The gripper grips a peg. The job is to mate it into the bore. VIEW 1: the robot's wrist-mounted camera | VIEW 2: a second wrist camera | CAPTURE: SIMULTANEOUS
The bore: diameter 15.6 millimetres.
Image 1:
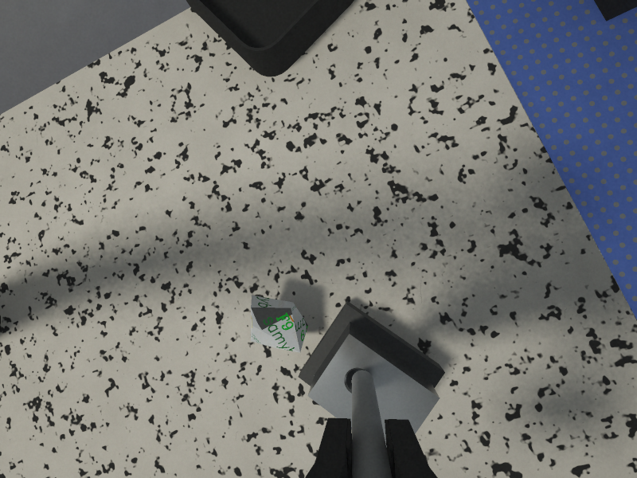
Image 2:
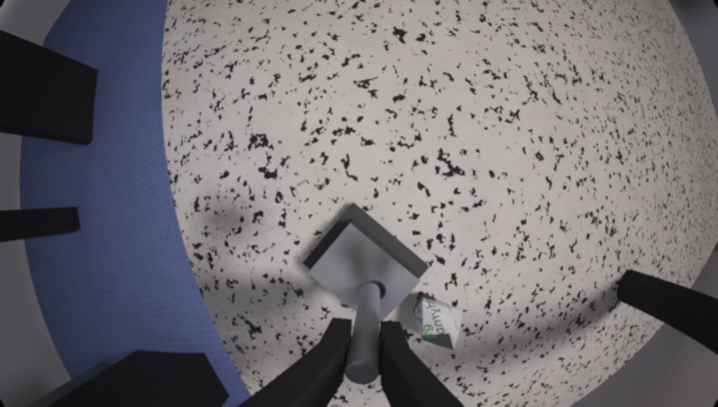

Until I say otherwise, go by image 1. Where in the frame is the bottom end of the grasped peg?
[362, 381]
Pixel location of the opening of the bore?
[357, 381]
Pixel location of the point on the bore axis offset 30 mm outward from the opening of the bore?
[358, 406]
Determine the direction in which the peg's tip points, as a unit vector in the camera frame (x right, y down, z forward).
[0.12, 0.09, 0.99]
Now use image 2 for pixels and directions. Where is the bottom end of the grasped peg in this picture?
[370, 291]
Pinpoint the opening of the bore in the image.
[374, 291]
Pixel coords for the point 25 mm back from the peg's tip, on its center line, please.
[368, 305]
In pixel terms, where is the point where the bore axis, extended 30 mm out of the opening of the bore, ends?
[374, 307]
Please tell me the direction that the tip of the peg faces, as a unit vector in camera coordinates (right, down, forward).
[0.08, -0.06, 0.99]
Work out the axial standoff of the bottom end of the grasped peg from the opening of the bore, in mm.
0.5
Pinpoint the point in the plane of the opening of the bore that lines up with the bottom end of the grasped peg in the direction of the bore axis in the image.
[370, 291]
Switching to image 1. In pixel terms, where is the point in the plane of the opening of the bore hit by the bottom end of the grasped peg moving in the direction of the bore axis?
[362, 381]
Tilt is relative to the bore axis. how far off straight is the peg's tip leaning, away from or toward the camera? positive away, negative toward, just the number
+2°
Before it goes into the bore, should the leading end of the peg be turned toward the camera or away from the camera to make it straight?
toward
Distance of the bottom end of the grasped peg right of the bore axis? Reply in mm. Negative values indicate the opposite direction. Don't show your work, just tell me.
3.3
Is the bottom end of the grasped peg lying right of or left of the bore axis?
Right
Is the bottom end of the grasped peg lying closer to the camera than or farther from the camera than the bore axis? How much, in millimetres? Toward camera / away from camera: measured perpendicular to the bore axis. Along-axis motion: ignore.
0.3 mm closer
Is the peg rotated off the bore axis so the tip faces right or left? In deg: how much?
1° left
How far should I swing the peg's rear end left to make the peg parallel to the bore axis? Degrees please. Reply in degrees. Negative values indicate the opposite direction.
1
